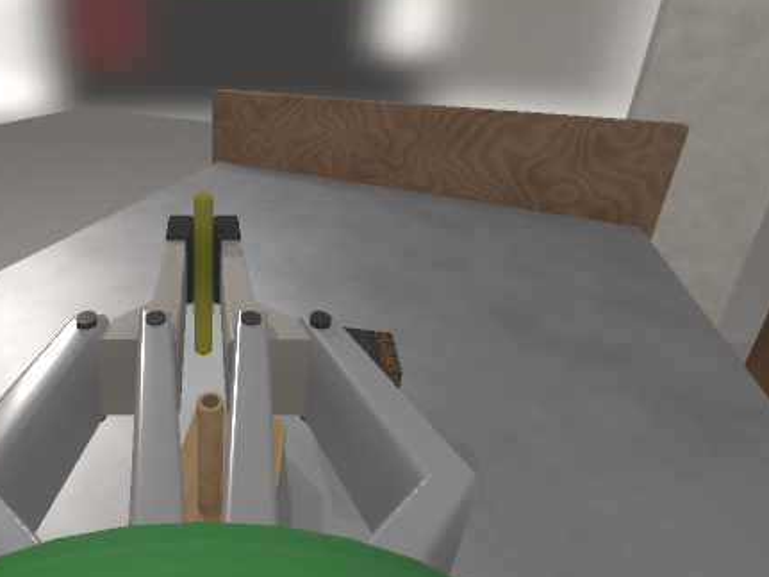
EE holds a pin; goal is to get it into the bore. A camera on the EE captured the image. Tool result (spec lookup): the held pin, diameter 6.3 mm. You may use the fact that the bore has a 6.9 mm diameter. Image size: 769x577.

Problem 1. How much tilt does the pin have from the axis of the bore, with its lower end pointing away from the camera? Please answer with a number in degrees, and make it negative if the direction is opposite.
0
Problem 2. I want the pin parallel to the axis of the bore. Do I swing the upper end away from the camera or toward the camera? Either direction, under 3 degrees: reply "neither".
neither
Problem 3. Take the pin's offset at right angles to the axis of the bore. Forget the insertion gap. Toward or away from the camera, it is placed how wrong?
Too much toward the camera
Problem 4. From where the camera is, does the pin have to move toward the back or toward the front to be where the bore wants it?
back
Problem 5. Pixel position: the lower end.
[203, 350]
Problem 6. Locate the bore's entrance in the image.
[210, 401]
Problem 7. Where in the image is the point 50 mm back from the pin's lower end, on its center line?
[203, 217]
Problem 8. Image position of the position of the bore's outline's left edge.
[201, 401]
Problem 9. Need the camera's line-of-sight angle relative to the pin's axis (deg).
51 degrees
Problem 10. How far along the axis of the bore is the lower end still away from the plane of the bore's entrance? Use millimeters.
27.2 mm
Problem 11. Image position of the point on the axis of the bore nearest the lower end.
[210, 340]
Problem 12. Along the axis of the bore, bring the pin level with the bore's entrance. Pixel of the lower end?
[203, 412]
